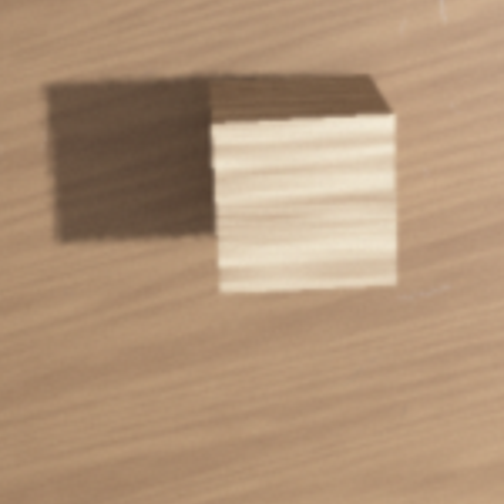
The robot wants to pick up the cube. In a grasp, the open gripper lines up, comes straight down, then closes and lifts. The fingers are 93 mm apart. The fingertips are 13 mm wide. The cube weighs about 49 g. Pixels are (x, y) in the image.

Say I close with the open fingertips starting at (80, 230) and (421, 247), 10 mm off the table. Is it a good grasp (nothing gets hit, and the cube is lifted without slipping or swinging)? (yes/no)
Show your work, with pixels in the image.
Way in: clear.
The fingers overlap it by 33 mm from their tips.
Width at the pads: 43 mm
Once gripped, the pads press on it head-on.
Weight: about 49 g
Center of mass: (298, 178), 21 mm horizontally from the middle of where it's gripped
The pads can hold that.
Answer: yes
